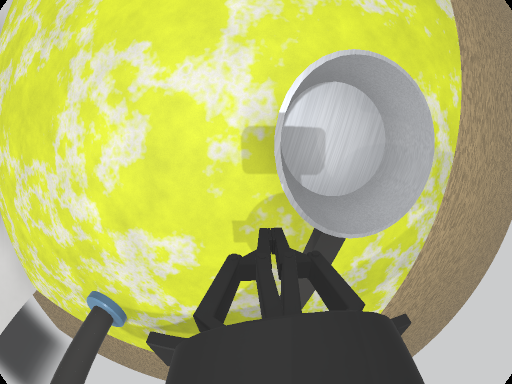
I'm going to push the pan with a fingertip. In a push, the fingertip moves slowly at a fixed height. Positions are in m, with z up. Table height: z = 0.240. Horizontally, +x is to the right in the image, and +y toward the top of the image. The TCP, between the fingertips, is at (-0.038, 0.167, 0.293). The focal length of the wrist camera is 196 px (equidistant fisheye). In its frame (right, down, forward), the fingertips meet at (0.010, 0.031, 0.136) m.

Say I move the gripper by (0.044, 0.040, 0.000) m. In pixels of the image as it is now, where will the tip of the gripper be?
(337, 180)

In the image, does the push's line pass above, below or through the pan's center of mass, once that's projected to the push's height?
Through it

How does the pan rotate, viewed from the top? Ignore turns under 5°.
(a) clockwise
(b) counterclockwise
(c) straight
c

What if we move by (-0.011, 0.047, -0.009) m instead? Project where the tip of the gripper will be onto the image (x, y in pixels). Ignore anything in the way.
(255, 167)

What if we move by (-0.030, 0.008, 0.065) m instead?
(209, 299)

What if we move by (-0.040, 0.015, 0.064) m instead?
(184, 284)

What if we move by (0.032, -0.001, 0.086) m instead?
(359, 340)

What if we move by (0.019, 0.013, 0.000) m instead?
(298, 218)

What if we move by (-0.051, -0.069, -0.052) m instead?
(219, 261)

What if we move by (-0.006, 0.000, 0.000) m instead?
(262, 235)
